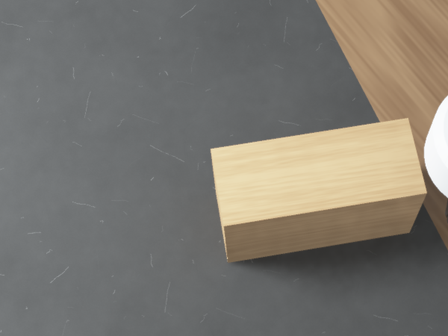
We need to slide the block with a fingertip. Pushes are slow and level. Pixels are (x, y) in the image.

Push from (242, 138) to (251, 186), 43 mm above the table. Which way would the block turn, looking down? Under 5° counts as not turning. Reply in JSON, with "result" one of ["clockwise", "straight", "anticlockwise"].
{"result": "anticlockwise"}

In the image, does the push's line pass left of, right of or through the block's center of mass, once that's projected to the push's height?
Left of it

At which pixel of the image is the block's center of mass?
(314, 192)

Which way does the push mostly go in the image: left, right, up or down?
down
